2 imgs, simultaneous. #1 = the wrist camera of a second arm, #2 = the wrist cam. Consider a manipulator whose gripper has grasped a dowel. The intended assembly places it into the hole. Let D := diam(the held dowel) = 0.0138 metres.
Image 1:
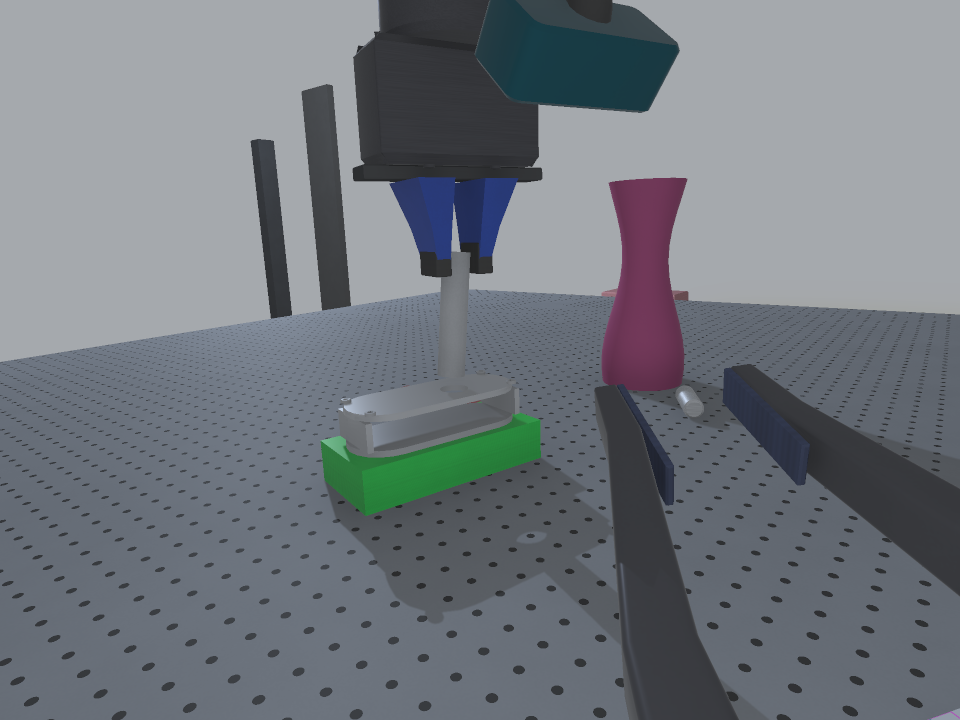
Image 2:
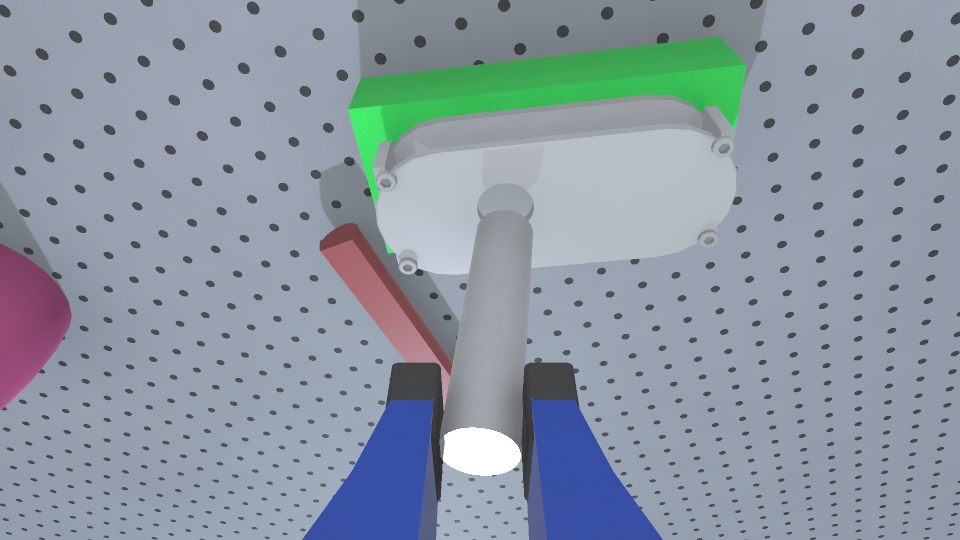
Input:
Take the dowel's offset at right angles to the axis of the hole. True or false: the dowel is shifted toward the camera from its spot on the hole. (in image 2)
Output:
False
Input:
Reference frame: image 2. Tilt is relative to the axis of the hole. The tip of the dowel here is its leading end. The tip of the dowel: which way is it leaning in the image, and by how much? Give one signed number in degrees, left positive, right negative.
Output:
-5.7°
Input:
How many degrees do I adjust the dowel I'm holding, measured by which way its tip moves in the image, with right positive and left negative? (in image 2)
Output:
-5.7°
